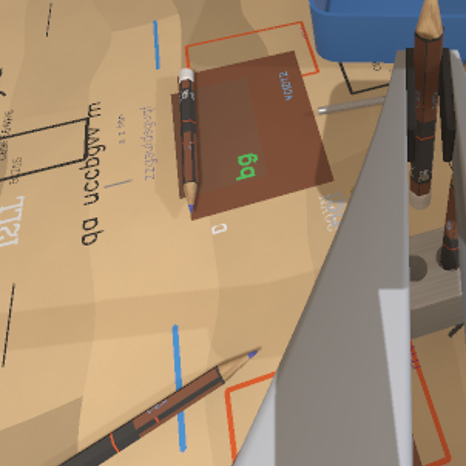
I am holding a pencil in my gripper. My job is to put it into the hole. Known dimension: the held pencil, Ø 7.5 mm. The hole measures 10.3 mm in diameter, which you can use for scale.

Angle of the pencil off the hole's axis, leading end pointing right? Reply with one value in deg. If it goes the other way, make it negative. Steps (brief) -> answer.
Leading end at x=419, y=201
50 mm back along its center line: x=425, y=104
If it were straight, that would be at x=425, y=104
The difference has a component of 0.0 px right
At about 3.68 px/mm, that's 0.0 / 3.68 = 0.0 mm
Its top leans asin(0.0 / 50) = 0° that way
=> 0
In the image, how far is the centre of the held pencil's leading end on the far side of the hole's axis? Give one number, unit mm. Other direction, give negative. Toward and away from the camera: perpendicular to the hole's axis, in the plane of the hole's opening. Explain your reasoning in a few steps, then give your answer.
Leading end at x=419, y=201, hole at x=413, y=268
Gap along the axis ≈ 29.7 mm
Pushed straight in, it lands at x=417, y=243
Its miss has a component of 25.2 px away from the camera
Scale that way ≈ 2.53 px/mm
Offset = 25.2 / 2.53 = 10.0 mm
=> 10.0
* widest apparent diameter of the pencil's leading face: 16 px
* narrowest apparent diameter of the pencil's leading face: 14 px
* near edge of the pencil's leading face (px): x=419, y=208
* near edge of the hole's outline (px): x=412, y=281
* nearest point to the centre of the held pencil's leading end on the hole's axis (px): x=415, y=228
